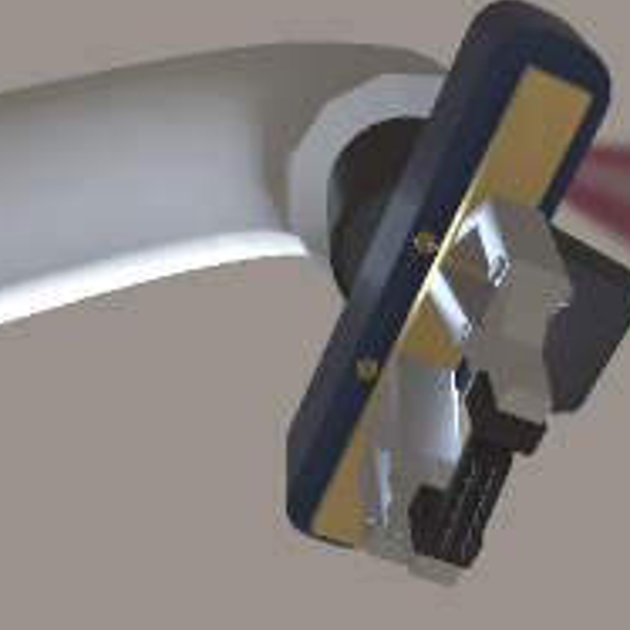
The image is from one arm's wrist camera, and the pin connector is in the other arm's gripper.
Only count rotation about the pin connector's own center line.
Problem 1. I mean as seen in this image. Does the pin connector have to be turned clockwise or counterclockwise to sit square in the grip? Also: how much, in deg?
5° clockwise
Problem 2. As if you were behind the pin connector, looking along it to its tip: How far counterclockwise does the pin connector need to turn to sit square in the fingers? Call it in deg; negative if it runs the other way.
+5
